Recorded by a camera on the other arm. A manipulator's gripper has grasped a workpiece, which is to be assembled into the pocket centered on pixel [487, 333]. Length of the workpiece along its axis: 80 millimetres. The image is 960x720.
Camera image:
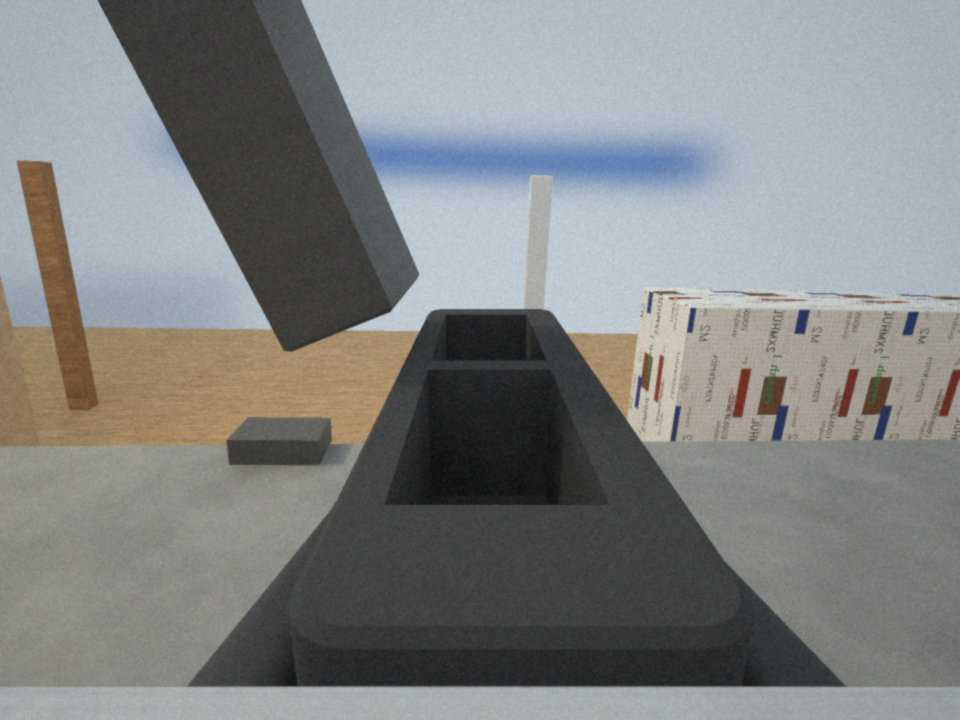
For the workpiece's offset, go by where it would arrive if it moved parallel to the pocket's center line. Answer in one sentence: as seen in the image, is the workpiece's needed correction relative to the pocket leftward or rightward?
Its needed correction is rightward.
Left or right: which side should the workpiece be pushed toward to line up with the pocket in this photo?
right
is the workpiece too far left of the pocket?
yes
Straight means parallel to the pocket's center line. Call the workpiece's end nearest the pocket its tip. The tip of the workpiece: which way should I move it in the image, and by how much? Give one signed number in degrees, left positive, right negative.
22°
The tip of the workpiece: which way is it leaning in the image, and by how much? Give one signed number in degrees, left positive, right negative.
-22°
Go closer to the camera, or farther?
Farther.
